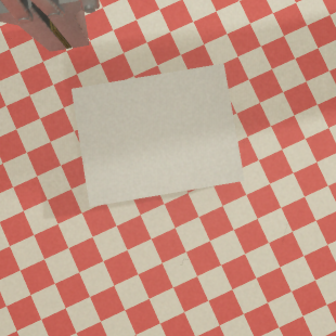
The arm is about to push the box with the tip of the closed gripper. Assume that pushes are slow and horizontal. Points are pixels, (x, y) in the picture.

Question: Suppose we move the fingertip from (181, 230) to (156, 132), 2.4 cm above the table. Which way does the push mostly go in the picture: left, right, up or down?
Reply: up

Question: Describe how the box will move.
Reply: It slides along with almost no turn.
